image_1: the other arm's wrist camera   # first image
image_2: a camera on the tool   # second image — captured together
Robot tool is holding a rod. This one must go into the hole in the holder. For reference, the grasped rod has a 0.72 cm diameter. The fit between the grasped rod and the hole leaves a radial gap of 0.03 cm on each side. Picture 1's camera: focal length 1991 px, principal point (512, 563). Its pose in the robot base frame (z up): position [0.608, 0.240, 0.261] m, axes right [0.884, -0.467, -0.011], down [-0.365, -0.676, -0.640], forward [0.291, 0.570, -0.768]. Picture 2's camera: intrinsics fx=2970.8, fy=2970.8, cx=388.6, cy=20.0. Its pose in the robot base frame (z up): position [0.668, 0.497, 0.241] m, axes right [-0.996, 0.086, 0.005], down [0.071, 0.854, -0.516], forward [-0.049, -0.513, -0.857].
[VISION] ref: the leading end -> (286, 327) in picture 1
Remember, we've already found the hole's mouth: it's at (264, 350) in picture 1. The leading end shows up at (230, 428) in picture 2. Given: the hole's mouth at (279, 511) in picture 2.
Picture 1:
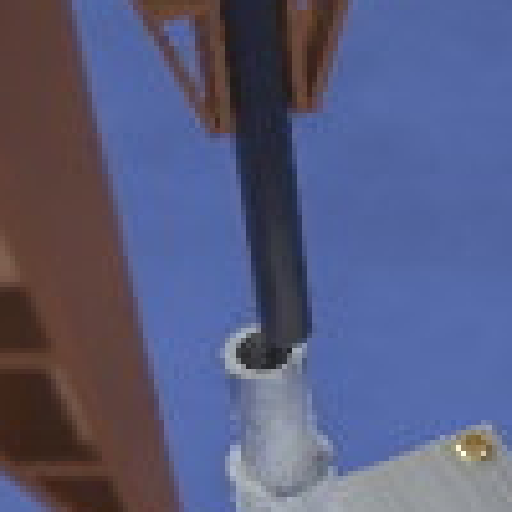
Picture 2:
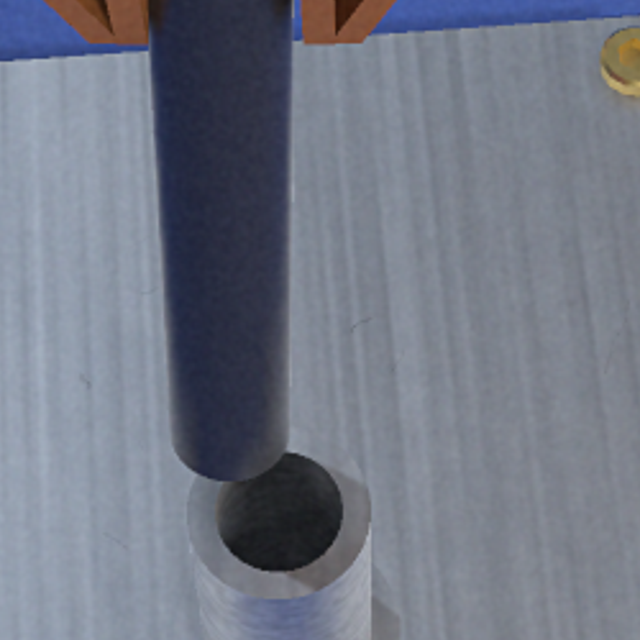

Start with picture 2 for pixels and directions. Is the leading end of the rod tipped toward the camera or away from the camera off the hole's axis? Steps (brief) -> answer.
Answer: If it were straight, the rod would be seen about 23° from end-on
It's seen about 31° from end-on
Its tail end leans 31 - 23 = 8° away from the camera, so its leading end points toward the camera
Answer: toward

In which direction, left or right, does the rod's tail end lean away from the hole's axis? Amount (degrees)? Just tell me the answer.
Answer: right, 2°

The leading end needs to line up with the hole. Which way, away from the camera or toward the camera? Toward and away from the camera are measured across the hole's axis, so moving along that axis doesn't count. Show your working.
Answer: Picture 2: leading end at (230, 428), hole at (279, 511)
Picture 1: leading end at (286, 327), hole at (264, 350)
Let g be the gap along the axis, d the offset away from picture 2's camera, and s the offset to the right in picture 2
s ≈ -2.5 mm
In picture 2 it looks 5.0 mm out along the axis: 0.37 g + 0.93 d + 0.02 s = 5.0
In picture 1 it looks 2.7 mm out along the axis: 0.72 g - 0.65 d - 0.22 s = 2.7
Solving: g = 5.8 mm, d = 3.1 mm
Answer: toward
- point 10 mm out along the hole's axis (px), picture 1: (256, 296)
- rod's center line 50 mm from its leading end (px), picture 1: (250, 43)
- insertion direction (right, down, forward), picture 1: [0.01, 0.64, 0.77]
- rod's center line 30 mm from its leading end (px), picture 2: (223, 127)
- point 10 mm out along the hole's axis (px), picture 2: (274, 445)
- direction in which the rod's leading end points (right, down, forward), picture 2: [-0.03, 0.62, 0.78]
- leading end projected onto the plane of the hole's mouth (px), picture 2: (234, 466)
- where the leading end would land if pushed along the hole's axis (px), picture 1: (290, 358)
